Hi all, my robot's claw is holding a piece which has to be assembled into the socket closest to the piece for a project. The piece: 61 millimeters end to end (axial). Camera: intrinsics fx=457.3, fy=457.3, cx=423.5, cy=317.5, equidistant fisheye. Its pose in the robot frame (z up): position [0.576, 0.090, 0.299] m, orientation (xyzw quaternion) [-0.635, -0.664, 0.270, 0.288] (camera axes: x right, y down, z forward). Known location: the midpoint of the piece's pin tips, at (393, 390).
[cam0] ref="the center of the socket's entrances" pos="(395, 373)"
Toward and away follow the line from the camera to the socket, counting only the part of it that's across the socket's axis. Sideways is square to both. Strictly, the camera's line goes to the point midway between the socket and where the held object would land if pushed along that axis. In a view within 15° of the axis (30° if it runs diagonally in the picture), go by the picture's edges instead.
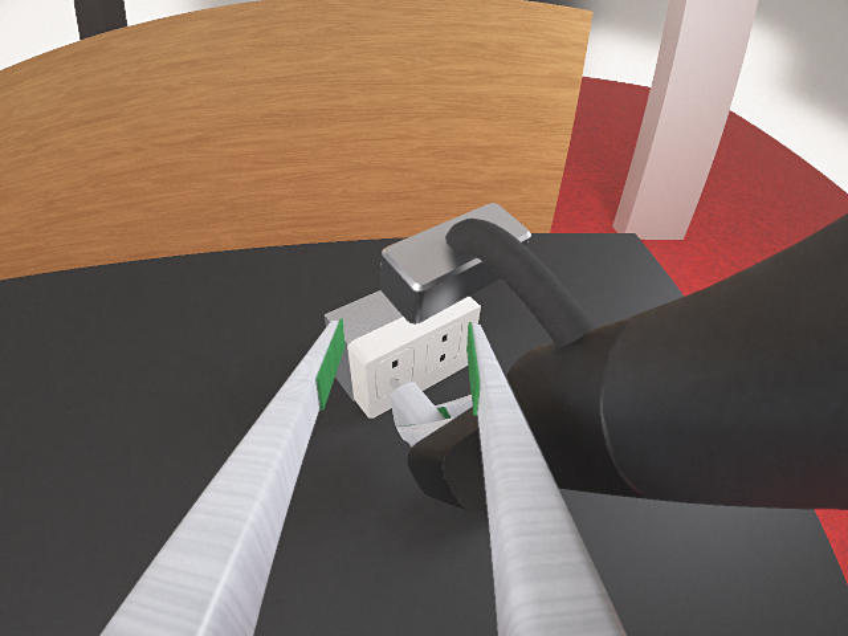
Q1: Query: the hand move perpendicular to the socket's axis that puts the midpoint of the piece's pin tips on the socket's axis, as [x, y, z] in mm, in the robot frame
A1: [-5.6, 7.2, 0.8]
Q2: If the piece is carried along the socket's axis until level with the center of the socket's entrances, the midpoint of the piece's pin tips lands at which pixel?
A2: (384, 379)
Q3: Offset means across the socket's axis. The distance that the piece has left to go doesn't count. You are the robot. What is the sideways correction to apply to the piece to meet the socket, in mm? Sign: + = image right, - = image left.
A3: +8.6 mm
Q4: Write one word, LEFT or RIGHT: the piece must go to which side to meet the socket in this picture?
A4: RIGHT
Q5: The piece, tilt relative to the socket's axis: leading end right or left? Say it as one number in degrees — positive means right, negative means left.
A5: 2
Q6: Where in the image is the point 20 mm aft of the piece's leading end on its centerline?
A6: (408, 409)
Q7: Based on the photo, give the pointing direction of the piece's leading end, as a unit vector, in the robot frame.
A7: [-0.83, -0.55, -0.10]
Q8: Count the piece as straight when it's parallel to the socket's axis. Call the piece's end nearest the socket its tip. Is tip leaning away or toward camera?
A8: away
